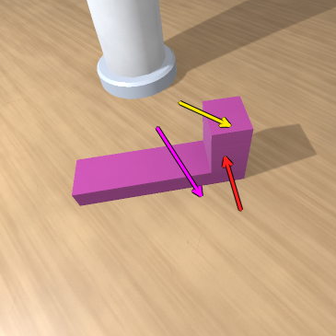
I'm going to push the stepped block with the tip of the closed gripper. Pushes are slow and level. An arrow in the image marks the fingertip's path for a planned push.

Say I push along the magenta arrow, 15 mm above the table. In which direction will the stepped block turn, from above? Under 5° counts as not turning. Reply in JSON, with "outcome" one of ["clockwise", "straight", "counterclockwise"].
{"outcome": "counterclockwise"}
